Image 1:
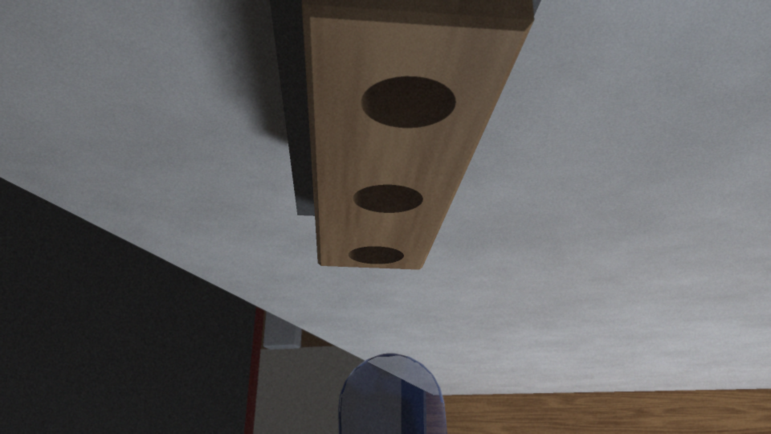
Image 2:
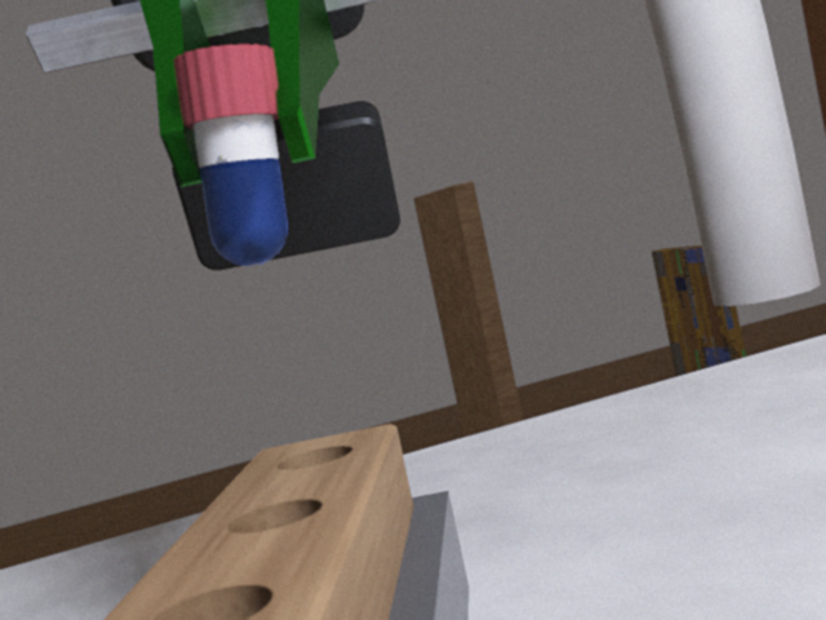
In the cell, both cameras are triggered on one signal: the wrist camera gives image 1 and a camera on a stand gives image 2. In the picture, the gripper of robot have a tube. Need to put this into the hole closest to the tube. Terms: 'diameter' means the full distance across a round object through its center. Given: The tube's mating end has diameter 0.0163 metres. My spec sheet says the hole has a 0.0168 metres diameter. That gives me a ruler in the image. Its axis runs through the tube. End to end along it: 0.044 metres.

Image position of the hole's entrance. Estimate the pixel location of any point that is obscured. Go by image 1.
(408, 103)

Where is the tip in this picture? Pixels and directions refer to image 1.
(387, 355)

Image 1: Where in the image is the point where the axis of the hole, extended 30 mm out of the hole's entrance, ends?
(408, 265)

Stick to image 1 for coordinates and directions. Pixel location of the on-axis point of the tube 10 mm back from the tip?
(392, 421)

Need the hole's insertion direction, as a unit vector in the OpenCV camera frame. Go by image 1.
[0.01, -0.93, 0.38]

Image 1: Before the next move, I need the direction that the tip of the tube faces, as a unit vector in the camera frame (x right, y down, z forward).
[-0.06, -0.92, 0.38]

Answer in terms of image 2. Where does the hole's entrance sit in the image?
(315, 457)

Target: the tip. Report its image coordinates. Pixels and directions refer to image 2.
(253, 265)

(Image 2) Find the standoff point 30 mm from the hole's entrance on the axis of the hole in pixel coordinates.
(284, 322)

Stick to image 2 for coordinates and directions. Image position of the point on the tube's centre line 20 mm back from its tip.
(240, 169)

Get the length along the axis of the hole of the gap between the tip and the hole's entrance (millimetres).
43.4

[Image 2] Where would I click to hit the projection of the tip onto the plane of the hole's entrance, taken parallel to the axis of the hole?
(299, 465)

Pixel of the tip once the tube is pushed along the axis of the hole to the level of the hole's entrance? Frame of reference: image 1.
(390, 117)

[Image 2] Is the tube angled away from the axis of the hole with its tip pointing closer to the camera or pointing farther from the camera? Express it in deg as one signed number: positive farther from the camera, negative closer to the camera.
1

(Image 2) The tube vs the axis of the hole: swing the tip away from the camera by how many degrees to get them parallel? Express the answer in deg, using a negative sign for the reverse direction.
-1

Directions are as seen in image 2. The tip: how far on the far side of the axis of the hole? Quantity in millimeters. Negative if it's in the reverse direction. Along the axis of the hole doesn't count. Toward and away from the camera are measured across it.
-4.2

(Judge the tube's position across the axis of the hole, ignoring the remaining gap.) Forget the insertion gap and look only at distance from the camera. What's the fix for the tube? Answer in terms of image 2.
Move it away from the camera.

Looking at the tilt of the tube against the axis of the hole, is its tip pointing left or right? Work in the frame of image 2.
left

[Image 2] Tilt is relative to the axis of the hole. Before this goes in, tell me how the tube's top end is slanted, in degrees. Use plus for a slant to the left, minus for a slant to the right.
-4°
